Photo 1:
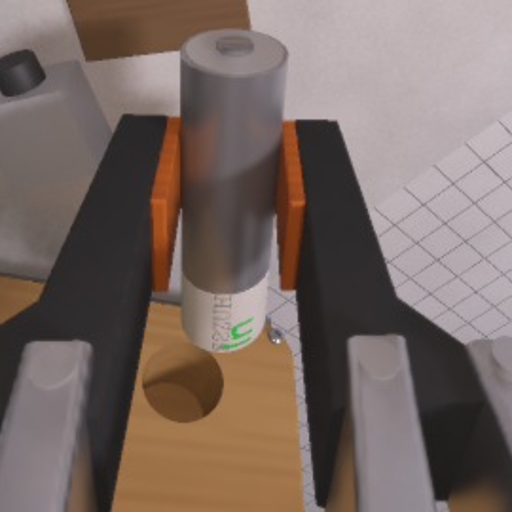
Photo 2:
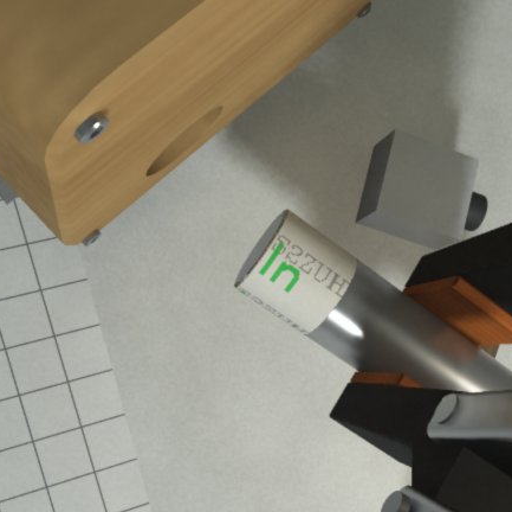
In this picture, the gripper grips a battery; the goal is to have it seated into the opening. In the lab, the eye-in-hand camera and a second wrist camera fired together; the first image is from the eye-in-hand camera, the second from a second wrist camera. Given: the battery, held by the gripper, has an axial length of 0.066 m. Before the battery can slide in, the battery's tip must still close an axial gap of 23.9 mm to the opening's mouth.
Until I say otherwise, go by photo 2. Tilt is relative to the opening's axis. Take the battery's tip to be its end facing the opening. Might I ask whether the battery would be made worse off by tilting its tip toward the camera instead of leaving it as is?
Yes
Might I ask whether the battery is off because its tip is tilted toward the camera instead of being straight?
Yes
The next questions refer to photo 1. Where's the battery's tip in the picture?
[223, 315]
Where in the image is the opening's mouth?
[183, 379]
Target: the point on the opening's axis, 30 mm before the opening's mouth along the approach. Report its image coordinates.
[220, 295]
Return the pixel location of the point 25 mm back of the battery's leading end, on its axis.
[227, 228]
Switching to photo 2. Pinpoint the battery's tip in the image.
[259, 247]
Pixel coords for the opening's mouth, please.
[184, 141]
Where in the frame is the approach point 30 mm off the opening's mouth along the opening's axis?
[289, 262]
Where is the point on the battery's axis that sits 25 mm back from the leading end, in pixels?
[361, 318]
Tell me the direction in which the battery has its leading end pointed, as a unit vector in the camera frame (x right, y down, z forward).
[-0.81, -0.54, -0.25]
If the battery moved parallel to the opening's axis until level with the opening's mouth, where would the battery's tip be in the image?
[174, 149]
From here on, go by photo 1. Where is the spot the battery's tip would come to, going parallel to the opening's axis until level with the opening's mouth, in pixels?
[194, 381]
